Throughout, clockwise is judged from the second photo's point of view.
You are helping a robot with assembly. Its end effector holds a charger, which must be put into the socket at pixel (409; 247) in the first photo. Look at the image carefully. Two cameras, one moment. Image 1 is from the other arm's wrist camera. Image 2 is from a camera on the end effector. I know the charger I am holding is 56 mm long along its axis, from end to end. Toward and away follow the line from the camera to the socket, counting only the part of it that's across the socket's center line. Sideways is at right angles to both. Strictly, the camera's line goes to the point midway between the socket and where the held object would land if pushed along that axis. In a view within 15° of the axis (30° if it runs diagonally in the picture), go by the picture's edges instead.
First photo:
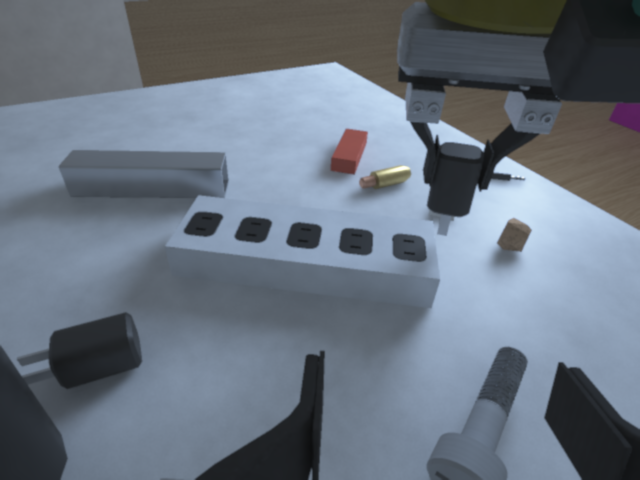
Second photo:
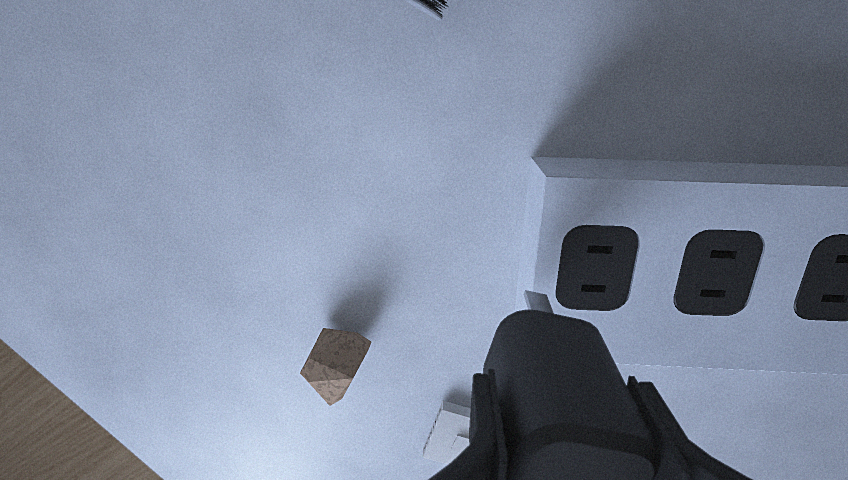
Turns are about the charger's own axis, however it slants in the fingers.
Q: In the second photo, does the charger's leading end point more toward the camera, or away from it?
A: Away
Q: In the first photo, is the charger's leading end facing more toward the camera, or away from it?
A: Away
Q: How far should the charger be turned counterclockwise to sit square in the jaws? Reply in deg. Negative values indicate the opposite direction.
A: 12
